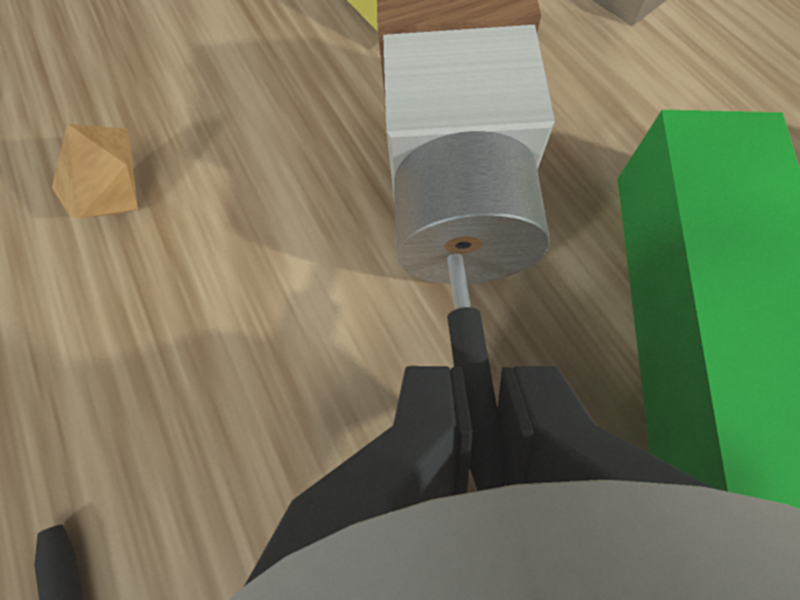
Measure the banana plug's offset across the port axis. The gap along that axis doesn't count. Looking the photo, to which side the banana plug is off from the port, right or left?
Left
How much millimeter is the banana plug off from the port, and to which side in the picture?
3 mm to the left
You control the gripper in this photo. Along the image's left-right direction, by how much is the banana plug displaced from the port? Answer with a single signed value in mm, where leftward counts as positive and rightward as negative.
+3 mm
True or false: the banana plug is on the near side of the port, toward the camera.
False
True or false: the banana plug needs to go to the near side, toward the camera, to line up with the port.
True
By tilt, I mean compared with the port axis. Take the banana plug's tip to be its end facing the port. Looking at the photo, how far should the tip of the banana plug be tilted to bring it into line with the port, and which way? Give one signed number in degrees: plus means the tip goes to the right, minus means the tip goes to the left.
3°
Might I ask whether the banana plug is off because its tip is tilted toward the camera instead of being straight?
No
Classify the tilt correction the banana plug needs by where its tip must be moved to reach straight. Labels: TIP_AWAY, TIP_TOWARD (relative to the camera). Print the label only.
TIP_TOWARD
